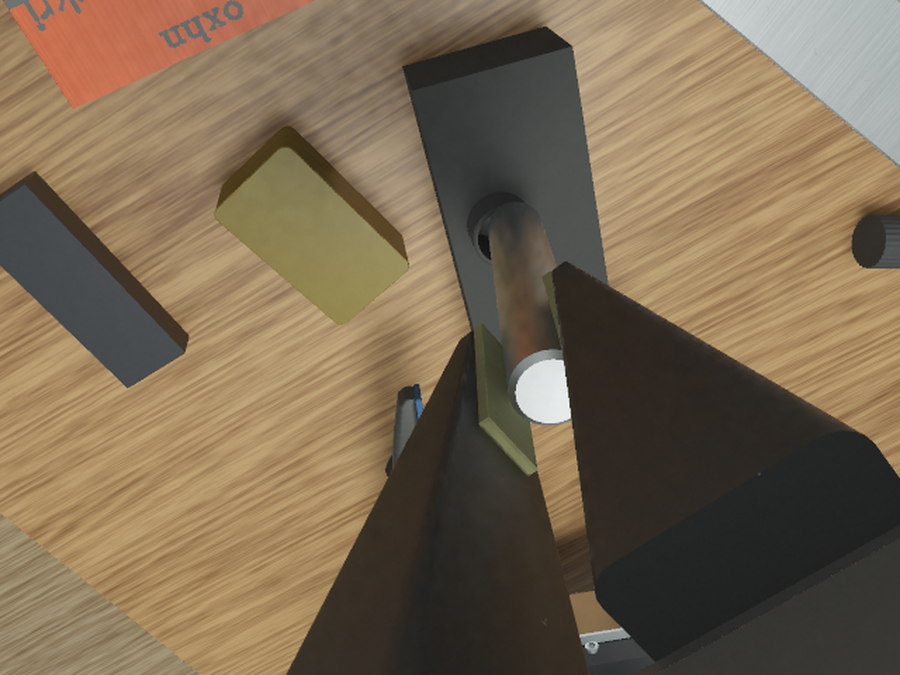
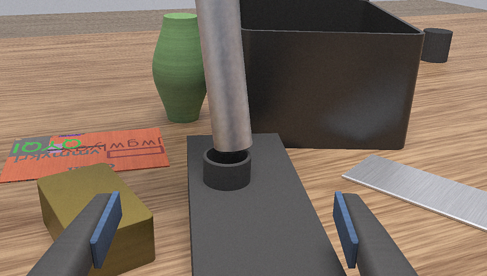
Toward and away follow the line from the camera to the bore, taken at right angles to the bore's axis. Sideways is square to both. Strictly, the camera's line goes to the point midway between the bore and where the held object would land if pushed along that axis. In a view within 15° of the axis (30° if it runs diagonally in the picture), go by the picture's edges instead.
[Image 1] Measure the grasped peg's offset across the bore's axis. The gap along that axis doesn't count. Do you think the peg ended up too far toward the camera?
Yes
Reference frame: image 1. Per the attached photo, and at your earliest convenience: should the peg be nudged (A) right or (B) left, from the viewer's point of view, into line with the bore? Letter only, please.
B
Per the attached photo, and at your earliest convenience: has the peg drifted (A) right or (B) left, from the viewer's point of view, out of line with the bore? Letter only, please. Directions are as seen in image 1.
A
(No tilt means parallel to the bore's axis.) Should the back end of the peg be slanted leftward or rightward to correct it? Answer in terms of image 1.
It should be slanted rightward.
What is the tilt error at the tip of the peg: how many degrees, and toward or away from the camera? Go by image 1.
8.6° away from the camera
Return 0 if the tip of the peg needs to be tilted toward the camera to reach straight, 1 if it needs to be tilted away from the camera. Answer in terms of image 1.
0
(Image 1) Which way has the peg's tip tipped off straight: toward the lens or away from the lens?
Away from the lens, by 8.6°.
